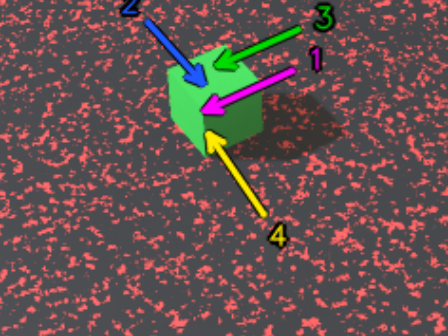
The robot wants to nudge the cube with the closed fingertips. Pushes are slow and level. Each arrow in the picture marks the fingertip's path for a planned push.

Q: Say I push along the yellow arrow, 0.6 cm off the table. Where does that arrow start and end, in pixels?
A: From (263, 214) to (208, 134)

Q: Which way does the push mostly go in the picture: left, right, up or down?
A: up

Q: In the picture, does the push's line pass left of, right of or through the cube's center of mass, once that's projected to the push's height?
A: Left of it

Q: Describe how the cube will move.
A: It slides, and turns clockwise by about 30° (seen from above).
